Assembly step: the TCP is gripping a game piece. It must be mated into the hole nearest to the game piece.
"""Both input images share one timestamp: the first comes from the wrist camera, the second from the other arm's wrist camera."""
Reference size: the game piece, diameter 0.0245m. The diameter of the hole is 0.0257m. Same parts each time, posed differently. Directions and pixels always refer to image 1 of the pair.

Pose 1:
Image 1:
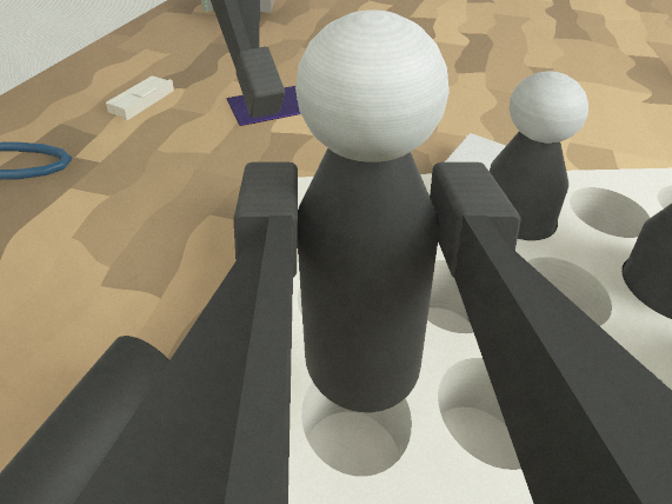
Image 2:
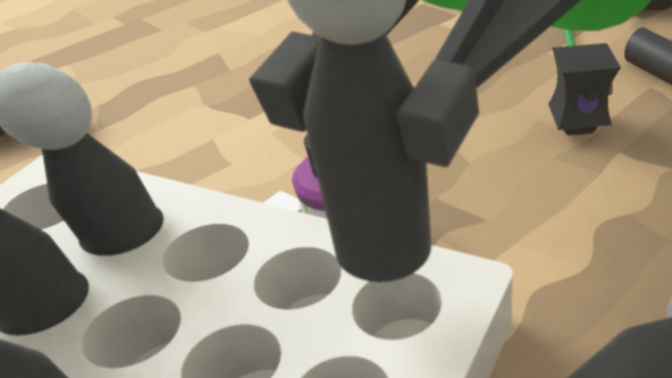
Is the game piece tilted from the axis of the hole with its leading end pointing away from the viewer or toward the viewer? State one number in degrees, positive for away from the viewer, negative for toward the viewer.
2
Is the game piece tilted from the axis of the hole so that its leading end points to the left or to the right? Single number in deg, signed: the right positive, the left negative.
2
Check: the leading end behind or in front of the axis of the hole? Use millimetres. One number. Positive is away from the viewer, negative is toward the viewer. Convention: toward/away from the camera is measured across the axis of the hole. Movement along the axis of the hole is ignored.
0.4
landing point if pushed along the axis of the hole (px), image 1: (356, 412)

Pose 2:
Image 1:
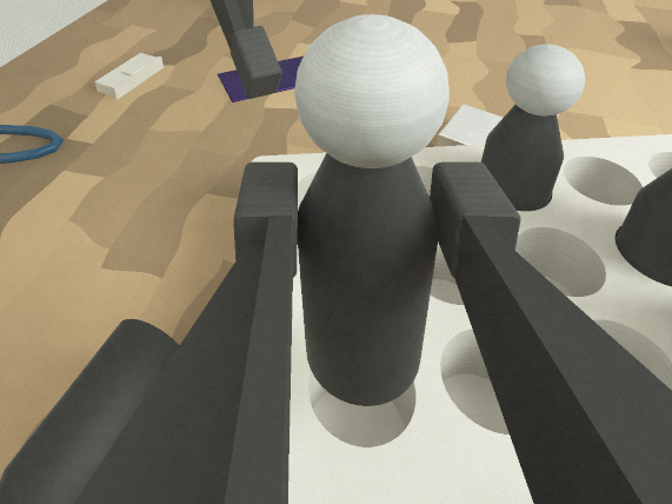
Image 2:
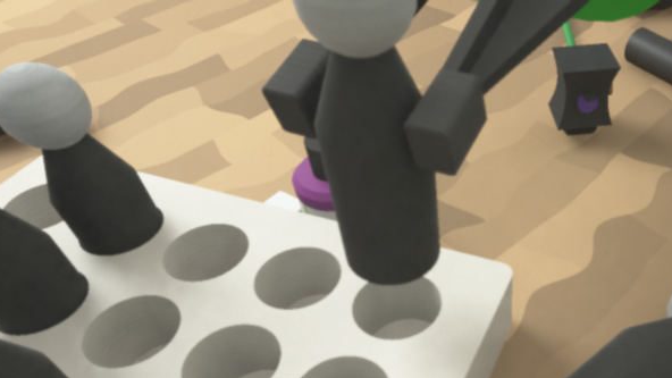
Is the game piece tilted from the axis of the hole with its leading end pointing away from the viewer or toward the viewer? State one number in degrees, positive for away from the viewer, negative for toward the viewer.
1
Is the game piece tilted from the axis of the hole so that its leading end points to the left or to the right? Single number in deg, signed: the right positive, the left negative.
2
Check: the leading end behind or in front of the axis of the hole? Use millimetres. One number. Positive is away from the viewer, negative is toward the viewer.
-1.9
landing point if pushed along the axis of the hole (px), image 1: (357, 394)

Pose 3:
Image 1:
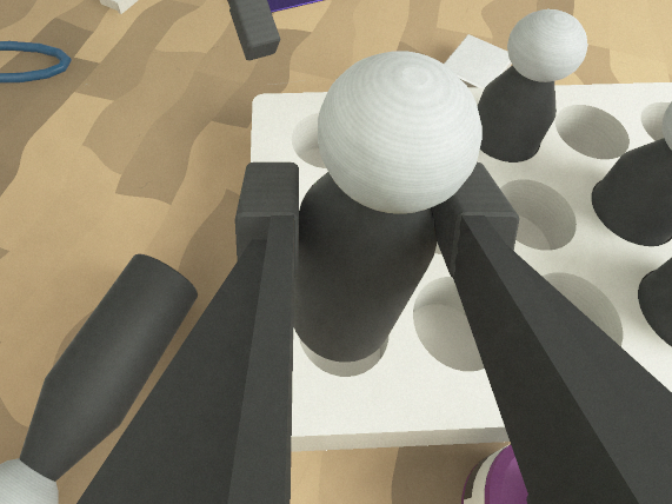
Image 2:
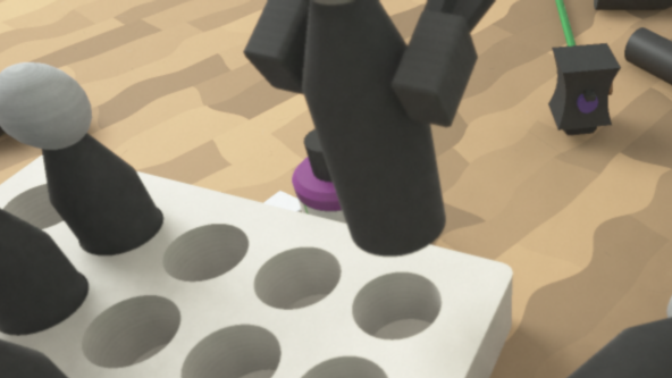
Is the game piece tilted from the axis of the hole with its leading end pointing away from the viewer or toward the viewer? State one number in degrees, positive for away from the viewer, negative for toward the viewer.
-1
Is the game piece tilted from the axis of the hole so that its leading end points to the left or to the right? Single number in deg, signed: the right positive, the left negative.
-3
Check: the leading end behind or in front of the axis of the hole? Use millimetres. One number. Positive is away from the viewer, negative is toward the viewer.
-4.7
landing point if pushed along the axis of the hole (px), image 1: (335, 342)

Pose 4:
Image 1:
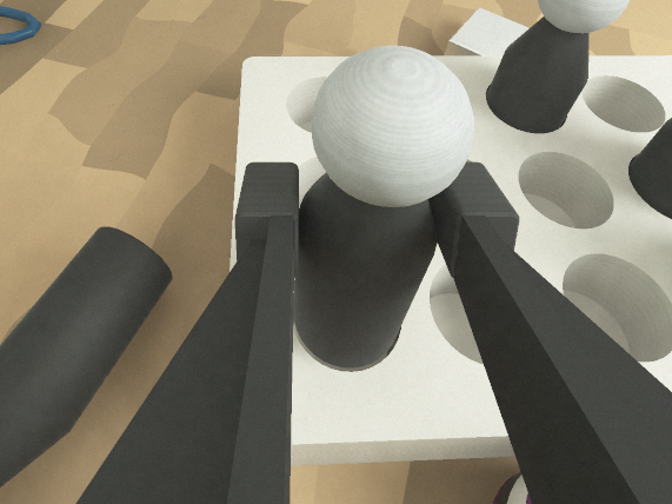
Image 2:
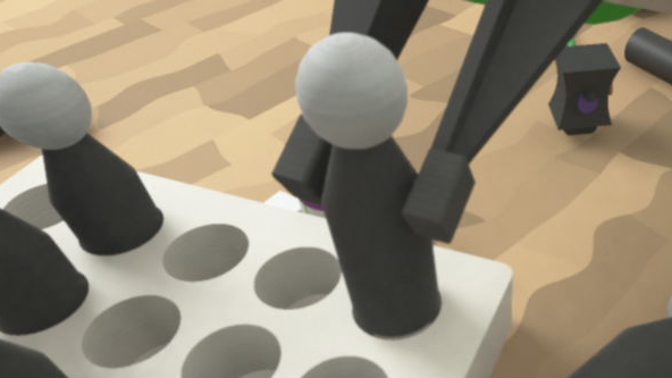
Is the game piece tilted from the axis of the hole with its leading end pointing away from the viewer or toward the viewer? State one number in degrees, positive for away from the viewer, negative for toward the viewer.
0
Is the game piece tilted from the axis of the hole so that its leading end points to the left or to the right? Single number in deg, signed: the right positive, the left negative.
0
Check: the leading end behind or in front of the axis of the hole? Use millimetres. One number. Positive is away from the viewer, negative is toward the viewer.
0.0
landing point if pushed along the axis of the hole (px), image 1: (345, 311)
